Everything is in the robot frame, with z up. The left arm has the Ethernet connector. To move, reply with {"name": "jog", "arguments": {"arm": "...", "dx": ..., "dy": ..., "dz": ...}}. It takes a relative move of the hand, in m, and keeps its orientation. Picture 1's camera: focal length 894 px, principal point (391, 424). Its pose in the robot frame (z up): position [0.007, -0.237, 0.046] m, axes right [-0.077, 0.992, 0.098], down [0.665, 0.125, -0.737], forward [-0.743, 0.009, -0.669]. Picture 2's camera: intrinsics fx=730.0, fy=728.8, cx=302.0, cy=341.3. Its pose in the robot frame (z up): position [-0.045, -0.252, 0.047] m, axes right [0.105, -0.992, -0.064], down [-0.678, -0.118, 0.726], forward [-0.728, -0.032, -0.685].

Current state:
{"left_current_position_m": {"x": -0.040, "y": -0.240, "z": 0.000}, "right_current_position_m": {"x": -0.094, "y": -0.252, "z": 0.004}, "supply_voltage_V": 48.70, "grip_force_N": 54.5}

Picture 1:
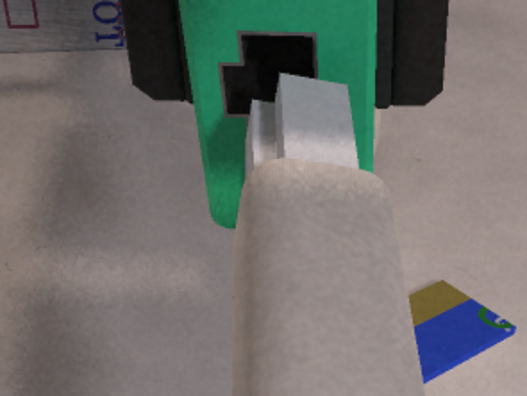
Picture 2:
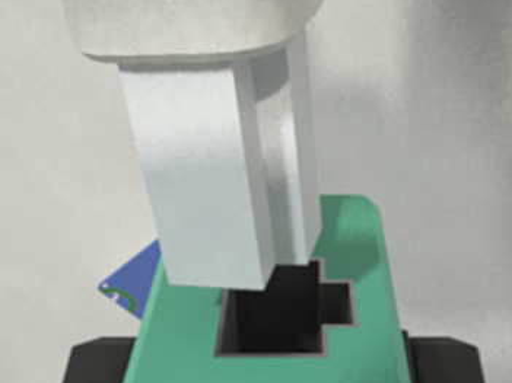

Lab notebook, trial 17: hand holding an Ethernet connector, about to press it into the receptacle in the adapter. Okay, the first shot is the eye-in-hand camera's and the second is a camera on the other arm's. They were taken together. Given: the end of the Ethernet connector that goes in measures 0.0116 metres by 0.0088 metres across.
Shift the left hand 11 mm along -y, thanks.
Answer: {"name": "jog", "arguments": {"arm": "left", "dx": 0.000, "dy": -0.011, "dz": 0.000}}

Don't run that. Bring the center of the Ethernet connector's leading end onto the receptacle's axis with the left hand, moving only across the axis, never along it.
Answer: {"name": "jog", "arguments": {"arm": "left", "dx": 0.001, "dy": -0.002, "dz": 0.002}}

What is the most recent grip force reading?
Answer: 54.5 N
